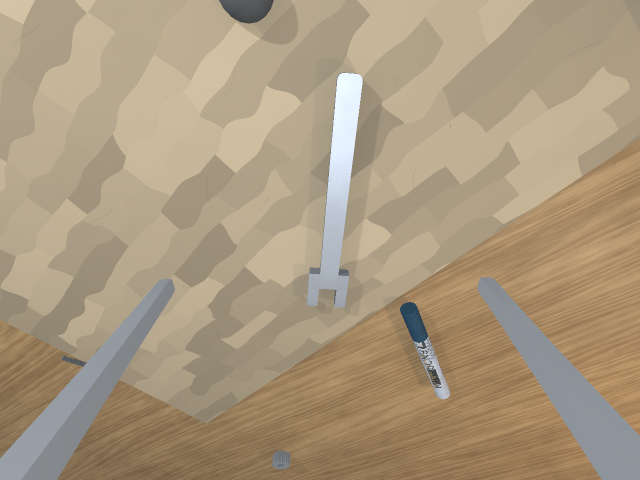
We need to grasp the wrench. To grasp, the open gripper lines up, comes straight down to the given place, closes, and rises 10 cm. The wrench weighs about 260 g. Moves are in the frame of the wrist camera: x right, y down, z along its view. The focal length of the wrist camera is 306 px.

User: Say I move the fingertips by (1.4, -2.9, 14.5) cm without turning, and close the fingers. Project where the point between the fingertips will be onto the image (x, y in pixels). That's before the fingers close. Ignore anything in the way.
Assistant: (339, 221)

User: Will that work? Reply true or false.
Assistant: true

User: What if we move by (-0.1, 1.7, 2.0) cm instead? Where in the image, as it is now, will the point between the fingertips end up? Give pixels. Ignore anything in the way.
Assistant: (321, 320)

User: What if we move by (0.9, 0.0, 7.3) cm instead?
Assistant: (338, 265)

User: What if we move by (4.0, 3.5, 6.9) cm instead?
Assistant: (395, 328)

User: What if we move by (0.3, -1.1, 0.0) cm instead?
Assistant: (334, 248)

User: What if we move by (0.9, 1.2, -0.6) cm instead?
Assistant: (352, 325)

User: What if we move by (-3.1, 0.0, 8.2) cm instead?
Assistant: (270, 264)

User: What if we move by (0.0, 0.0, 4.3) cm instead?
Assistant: (323, 270)
